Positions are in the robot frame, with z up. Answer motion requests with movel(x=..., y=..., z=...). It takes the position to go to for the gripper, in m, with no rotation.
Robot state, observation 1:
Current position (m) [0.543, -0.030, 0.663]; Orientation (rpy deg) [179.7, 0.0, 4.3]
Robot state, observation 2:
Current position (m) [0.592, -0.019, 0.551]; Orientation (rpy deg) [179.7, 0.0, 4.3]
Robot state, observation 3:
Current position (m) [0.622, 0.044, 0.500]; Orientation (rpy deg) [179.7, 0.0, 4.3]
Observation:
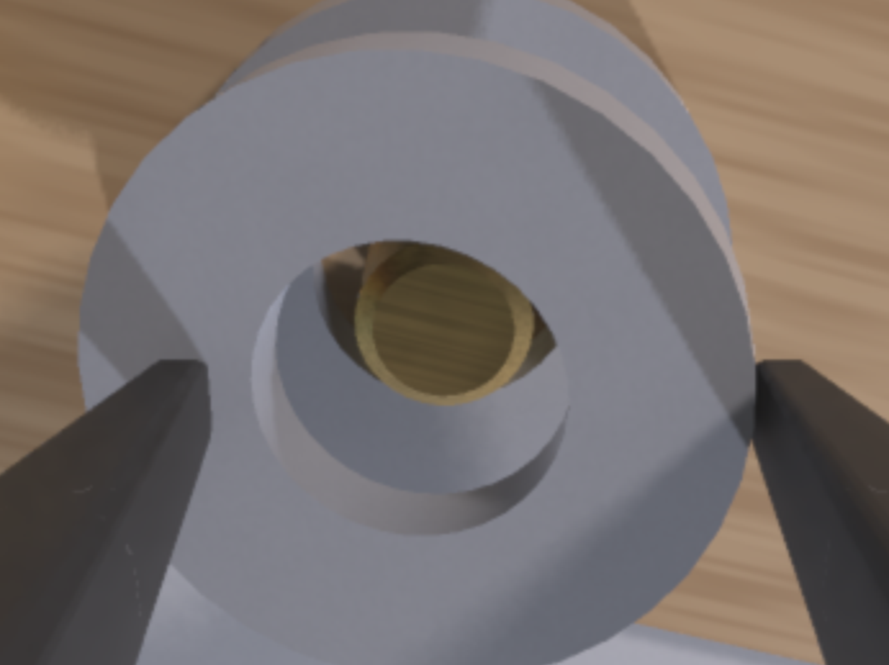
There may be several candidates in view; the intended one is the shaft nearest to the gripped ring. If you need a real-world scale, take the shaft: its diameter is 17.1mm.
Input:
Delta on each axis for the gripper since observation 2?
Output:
[0.030, 0.063, -0.051]

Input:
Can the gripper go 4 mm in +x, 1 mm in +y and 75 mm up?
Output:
movel(x=0.626, y=0.045, z=0.575)

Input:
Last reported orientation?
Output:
[179.7, 0.0, 4.3]
